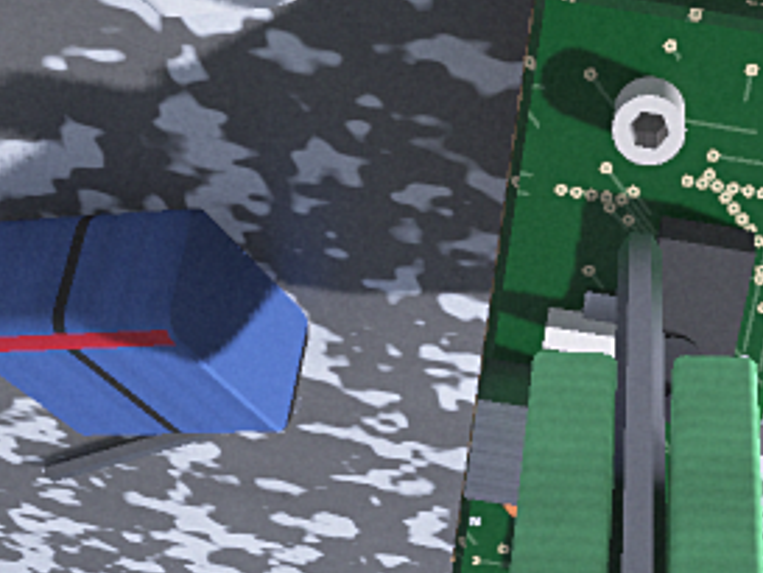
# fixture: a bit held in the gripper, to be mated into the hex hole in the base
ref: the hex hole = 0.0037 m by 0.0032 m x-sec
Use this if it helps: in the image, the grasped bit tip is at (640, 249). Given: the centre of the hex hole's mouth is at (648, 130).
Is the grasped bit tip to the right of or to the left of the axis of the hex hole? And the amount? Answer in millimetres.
0.3 mm left
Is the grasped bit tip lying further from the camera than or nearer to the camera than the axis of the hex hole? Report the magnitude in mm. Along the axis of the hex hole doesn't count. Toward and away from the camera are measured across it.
4.2 mm further
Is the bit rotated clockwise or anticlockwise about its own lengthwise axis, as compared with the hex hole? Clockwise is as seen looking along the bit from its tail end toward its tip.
Anticlockwise
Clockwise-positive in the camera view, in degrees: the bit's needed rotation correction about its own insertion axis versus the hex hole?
8°
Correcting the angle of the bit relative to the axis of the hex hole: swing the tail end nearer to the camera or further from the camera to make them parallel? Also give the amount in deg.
0°
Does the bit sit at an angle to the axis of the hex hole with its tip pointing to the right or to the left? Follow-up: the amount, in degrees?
1° left
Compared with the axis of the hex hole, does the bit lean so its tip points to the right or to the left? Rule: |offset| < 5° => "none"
none
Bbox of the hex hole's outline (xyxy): [628, 111, 669, 149]
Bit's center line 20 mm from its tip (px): (639, 360)
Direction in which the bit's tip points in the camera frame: [0.03, -0.48, 0.88]
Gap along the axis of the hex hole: 16.8 mm
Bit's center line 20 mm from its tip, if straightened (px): (635, 358)
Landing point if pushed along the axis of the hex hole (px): (643, 175)
